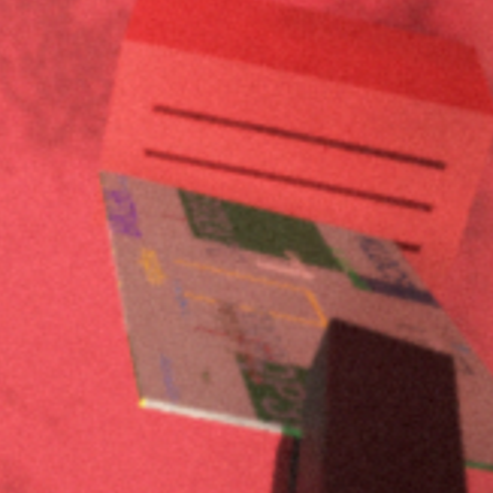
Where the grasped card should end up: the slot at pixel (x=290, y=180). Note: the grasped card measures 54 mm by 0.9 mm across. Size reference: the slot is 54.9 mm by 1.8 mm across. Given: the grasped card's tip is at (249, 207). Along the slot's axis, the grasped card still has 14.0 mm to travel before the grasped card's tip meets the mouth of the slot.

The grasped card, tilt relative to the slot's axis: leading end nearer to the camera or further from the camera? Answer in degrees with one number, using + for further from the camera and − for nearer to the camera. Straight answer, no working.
+9

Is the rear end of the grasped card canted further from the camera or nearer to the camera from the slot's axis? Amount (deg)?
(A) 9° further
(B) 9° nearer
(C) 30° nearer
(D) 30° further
B

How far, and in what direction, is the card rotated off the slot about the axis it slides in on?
6 degrees clockwise

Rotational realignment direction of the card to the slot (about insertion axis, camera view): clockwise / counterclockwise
counterclockwise

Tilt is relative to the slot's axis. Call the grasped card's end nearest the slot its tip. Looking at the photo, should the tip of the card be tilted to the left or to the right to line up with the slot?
To the right.

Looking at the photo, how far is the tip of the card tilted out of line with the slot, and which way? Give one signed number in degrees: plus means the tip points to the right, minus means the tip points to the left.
-10°

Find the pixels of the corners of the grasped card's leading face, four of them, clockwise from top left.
(107, 170), (384, 237), (382, 242), (106, 175)

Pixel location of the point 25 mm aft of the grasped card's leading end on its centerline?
(274, 258)

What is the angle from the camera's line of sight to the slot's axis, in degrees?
27

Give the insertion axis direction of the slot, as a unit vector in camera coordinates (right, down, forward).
[-0.07, -0.52, 0.85]

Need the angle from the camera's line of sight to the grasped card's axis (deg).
21

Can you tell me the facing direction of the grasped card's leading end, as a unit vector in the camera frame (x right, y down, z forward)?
[-0.26, -0.38, 0.89]

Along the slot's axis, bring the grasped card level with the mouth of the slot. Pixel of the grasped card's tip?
(251, 171)

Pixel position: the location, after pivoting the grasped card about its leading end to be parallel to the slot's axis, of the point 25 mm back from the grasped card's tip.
(245, 281)

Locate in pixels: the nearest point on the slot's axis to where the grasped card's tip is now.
(290, 216)
